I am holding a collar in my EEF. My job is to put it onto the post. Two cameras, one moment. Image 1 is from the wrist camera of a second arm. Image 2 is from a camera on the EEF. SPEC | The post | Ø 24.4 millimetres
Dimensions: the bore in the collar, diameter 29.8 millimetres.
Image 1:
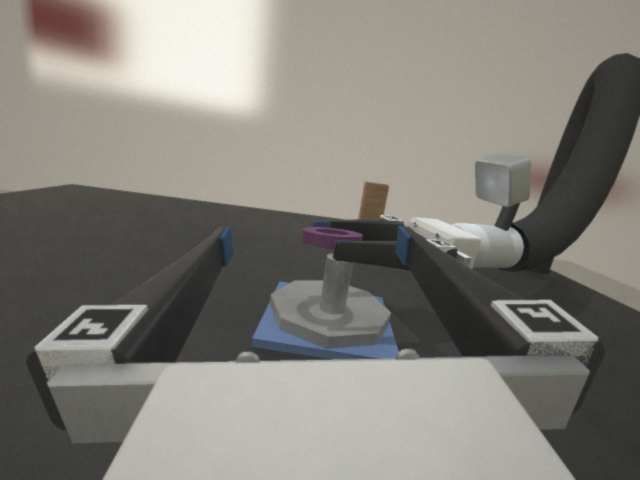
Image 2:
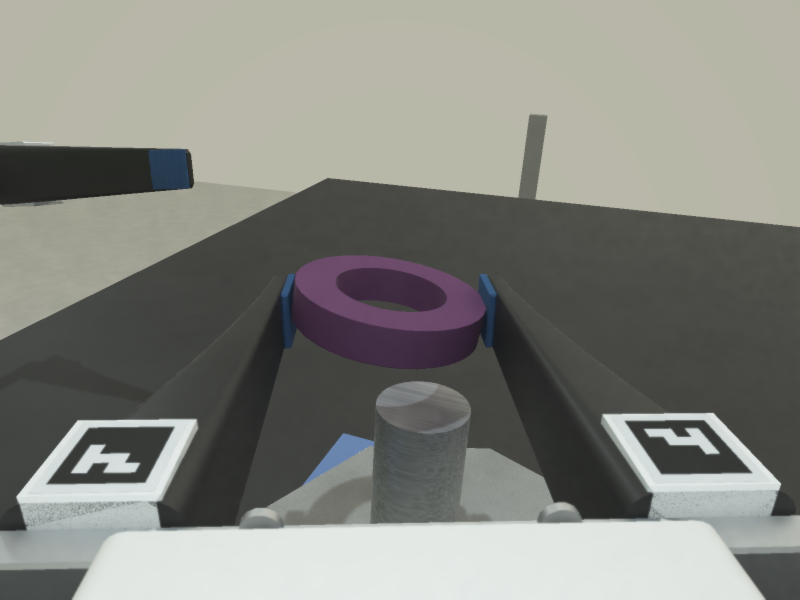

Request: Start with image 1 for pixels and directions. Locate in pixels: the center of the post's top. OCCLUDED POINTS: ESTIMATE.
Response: (340, 257)
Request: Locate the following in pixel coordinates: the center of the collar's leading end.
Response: (331, 243)
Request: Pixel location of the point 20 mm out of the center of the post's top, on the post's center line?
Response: (343, 236)
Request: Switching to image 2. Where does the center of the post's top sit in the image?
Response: (423, 405)
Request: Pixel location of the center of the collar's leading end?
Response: (385, 322)
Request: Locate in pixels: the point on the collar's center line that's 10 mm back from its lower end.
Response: (391, 288)
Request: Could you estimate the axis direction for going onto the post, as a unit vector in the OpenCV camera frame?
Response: [-0.05, 0.92, 0.38]
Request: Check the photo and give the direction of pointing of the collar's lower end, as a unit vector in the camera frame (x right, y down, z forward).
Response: [-0.16, 0.91, 0.37]
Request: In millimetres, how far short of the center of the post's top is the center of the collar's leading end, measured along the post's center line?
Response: 15.9 mm
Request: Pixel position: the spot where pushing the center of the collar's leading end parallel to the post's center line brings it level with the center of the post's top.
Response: (382, 374)
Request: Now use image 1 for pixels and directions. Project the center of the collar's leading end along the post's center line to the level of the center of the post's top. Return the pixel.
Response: (328, 261)
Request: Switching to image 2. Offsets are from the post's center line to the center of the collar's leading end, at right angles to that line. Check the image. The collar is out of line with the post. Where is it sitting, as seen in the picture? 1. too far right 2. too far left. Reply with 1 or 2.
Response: 2
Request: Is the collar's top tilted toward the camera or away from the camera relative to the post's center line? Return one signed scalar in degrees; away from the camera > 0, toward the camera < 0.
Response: 0
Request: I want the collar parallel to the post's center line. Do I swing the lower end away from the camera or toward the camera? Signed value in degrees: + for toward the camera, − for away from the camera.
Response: 0
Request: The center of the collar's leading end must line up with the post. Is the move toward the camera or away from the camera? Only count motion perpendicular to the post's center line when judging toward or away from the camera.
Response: toward
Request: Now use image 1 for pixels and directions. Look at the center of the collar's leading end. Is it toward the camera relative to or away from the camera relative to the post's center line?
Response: toward
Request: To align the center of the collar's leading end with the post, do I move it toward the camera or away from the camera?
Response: away
